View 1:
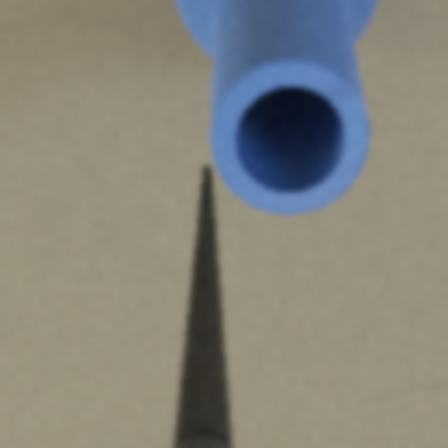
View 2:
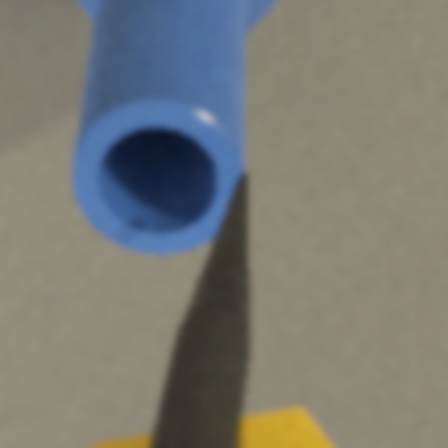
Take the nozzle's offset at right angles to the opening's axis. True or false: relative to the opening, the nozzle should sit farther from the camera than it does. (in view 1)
False
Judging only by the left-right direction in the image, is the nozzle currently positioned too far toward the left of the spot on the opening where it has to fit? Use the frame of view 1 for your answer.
Yes
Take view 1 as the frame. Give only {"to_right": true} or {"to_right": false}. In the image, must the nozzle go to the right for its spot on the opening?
{"to_right": true}
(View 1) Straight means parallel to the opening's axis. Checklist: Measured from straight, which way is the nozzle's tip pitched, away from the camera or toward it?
The tip is pitched 13° toward the camera.
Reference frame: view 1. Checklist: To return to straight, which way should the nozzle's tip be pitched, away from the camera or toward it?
The tip should be pitched 13° away from the camera.
